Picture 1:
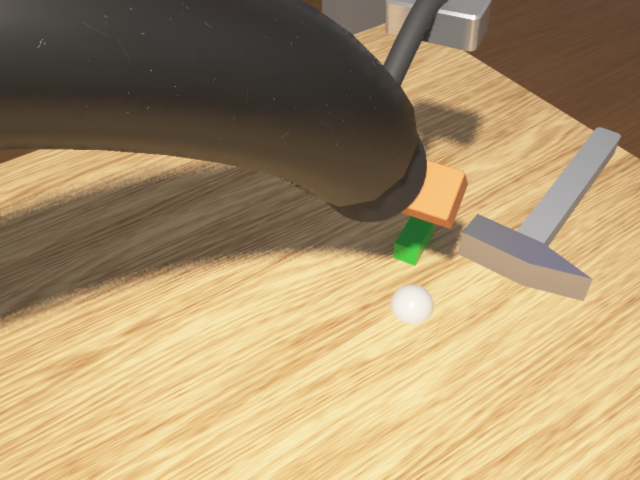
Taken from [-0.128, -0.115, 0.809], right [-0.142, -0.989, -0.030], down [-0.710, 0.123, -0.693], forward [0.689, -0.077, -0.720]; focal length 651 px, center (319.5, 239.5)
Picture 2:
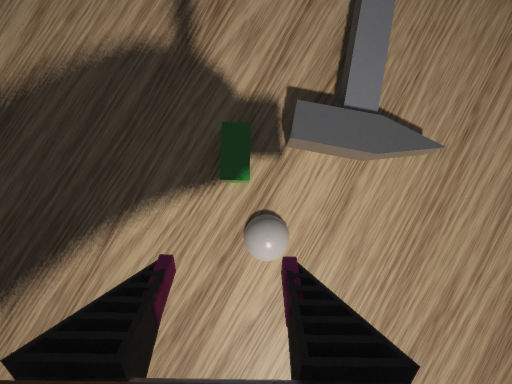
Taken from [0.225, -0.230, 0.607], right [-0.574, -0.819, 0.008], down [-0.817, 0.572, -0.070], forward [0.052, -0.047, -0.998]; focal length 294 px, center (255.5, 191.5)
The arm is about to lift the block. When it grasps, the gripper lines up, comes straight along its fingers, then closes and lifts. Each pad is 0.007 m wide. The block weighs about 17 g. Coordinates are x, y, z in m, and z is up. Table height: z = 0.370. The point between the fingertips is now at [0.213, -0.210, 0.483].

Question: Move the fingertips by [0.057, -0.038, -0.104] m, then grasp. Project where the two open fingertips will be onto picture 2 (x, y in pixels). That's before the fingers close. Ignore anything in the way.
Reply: [210, 151] and [266, 152]

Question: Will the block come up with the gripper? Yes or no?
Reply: Yes
